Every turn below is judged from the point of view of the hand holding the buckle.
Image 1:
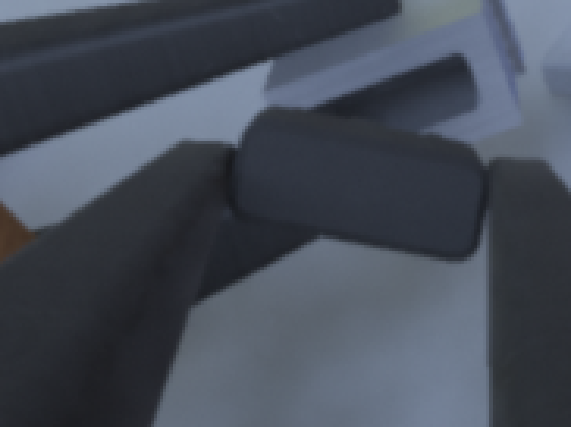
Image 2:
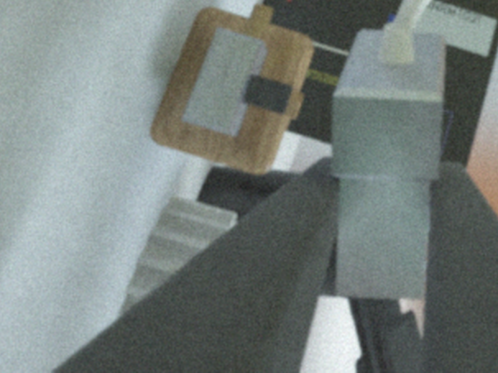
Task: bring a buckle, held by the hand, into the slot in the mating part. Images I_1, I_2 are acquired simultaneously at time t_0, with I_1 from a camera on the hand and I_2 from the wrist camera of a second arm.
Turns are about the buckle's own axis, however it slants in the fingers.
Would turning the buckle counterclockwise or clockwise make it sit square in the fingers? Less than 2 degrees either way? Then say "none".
Counterclockwise

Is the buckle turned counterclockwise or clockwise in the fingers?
Clockwise
